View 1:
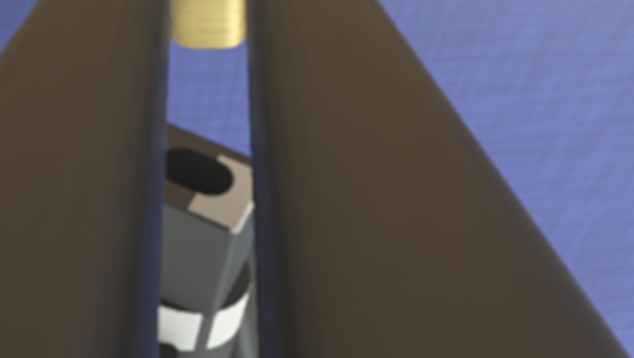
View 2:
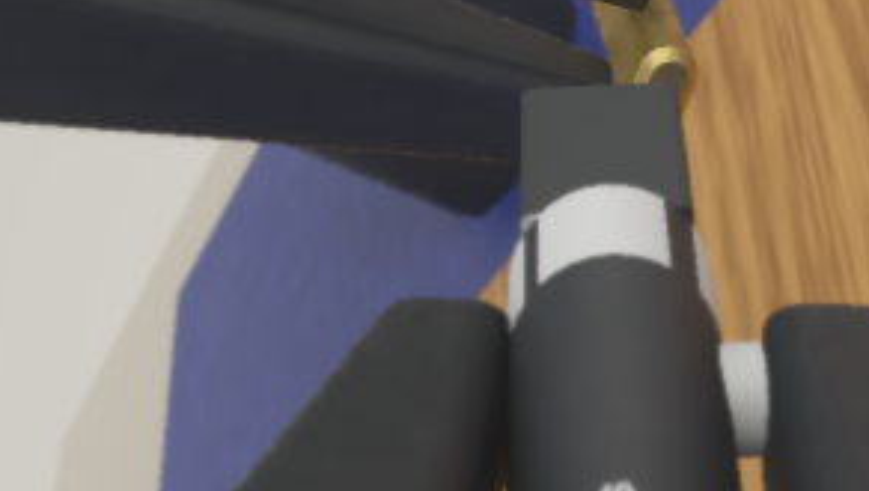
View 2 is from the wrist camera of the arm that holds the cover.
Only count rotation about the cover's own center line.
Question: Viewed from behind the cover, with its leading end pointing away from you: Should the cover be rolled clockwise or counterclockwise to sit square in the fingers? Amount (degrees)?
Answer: 2° clockwise
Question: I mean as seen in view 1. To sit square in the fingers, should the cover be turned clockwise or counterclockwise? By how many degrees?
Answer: 2° counterclockwise
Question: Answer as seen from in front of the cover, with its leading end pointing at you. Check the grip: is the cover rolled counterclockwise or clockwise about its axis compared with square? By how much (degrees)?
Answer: 2° clockwise
